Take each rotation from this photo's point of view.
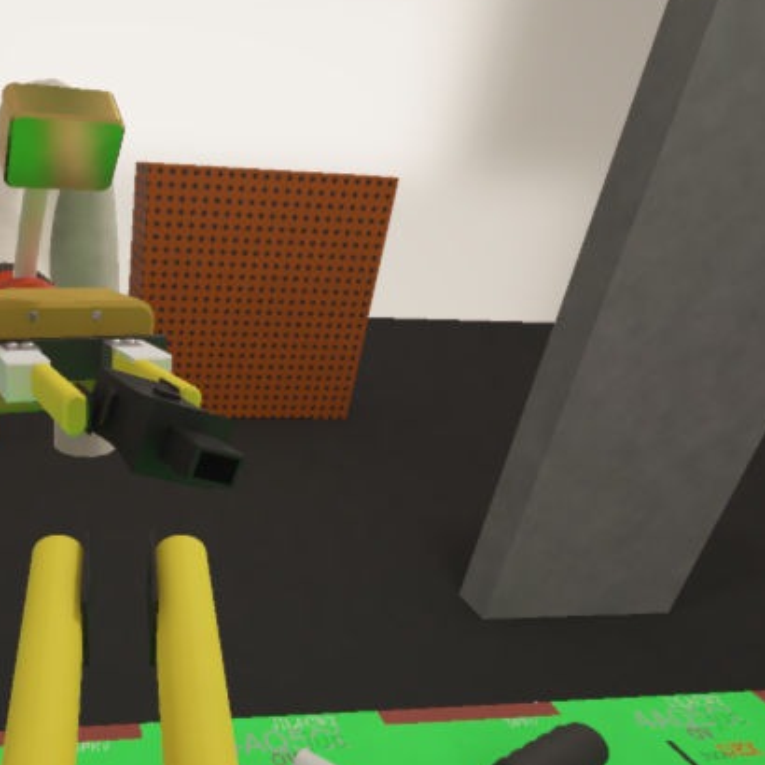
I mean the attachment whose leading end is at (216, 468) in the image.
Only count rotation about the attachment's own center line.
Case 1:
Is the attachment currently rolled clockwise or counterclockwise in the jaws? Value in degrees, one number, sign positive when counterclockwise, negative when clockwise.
-17
